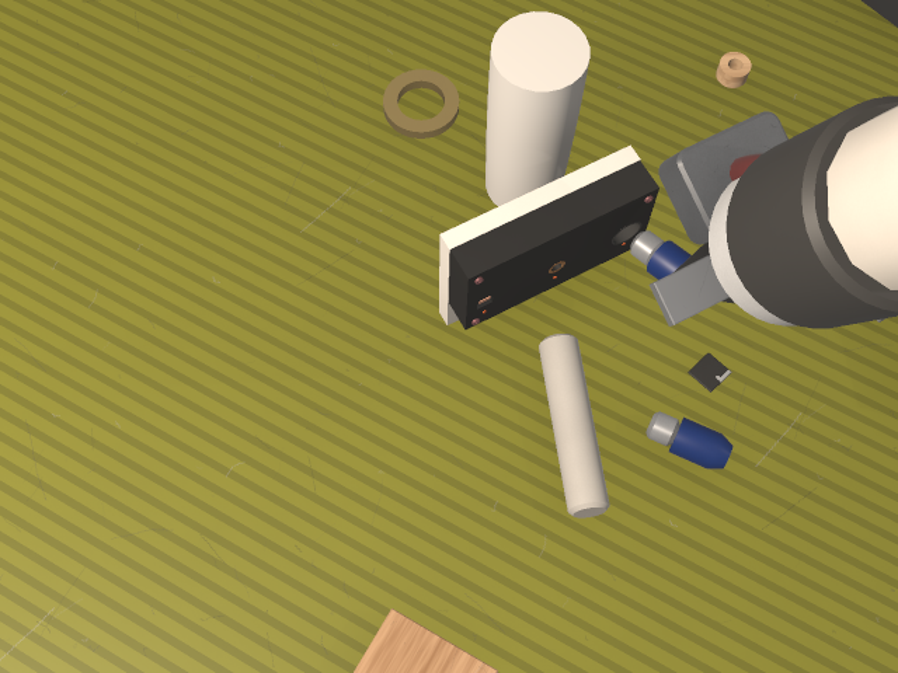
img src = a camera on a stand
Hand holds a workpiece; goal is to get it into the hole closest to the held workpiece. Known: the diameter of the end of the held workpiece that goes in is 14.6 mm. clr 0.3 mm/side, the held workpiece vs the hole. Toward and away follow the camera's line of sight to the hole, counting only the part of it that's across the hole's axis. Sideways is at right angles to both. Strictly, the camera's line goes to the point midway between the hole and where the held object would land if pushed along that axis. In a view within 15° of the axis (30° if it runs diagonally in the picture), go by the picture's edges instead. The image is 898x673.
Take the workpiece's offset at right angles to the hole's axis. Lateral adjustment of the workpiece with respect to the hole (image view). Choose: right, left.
Left
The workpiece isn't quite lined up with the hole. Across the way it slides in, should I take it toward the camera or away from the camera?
away
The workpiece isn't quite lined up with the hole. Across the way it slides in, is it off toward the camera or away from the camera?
toward
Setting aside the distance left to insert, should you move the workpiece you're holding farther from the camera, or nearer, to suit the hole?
Farther
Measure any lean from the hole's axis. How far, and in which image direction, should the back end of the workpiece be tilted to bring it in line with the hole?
18° to the left
